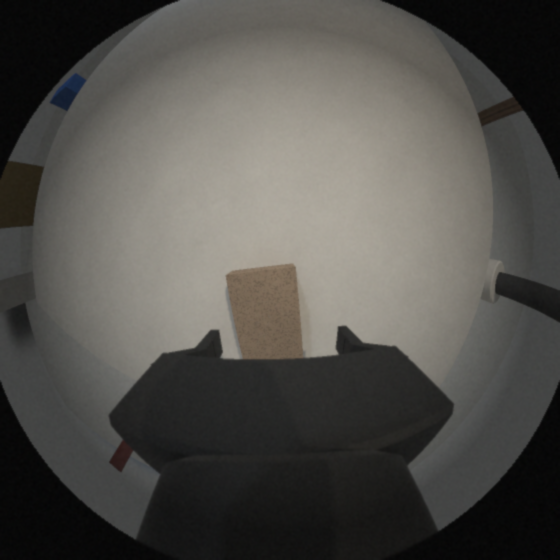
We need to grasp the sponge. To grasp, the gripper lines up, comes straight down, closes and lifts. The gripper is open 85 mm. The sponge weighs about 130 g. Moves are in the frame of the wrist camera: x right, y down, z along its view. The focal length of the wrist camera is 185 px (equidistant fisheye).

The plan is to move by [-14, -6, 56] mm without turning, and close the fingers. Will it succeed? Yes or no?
Yes
